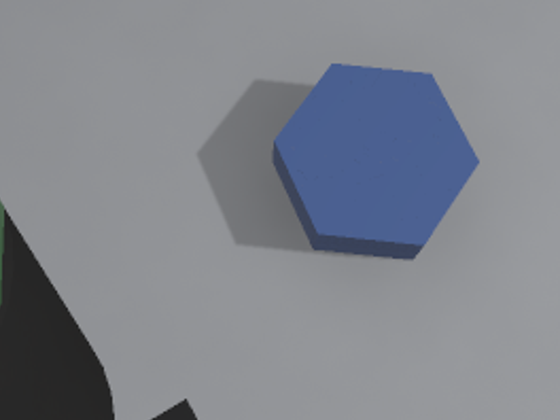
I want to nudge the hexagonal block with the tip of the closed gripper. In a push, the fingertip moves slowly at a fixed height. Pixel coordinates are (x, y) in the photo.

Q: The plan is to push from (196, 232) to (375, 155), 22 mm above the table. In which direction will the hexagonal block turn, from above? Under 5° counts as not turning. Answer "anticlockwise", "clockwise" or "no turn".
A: no turn
